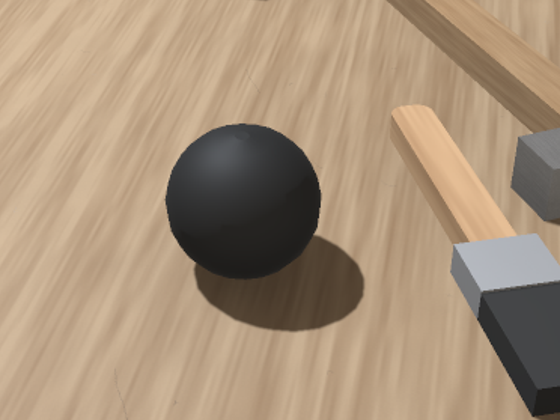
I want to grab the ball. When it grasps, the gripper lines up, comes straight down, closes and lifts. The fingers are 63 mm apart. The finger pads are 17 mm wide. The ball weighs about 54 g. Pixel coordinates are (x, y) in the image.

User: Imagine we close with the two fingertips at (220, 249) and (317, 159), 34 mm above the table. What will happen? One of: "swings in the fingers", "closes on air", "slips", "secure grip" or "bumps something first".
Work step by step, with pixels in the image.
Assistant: Way in: clear.
The fingers overlap it by 21 mm from their tips.
Width at the pads: 51 mm
Once gripped, the pads press on it about 15° from head-on.
Weight: about 54 g
Center of mass: (243, 201), 14 mm horizontally from the middle of where it's gripped
The pads can hold that.
Answer: secure grip
